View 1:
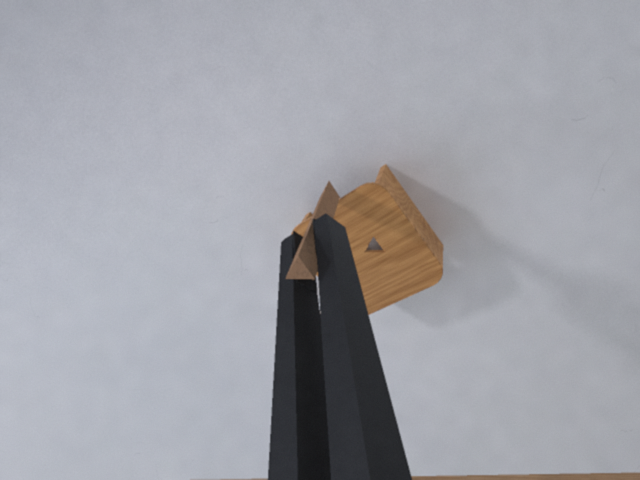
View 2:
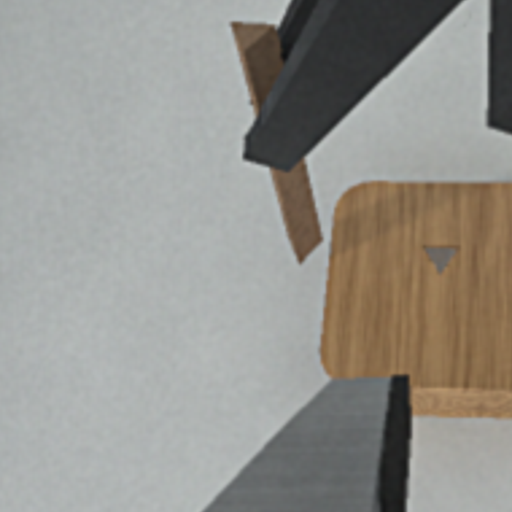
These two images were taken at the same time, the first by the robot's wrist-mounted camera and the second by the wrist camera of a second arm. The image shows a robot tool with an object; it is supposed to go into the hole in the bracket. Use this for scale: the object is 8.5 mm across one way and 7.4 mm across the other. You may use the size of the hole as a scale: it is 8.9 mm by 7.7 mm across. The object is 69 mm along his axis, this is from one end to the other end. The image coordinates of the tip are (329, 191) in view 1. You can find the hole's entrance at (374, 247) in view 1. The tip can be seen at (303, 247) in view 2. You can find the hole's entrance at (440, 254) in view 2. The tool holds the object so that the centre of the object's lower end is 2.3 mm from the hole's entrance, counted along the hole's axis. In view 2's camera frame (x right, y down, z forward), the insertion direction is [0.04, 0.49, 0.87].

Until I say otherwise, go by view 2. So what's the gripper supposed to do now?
Swing the object's tail end 2° left and 7° closer to the camera, pivoting on its tip. Roll it 4° counterclockwise, as seen from its tail end. Move the object 31 mm right and 9 mm closer to the camera. Then push it straight in.
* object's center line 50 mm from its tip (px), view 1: (310, 242)
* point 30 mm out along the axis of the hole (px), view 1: (363, 285)
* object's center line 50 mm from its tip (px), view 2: (267, 103)
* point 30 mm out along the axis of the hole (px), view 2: (435, 190)
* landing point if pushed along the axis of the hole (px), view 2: (305, 252)
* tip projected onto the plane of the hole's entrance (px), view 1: (330, 189)
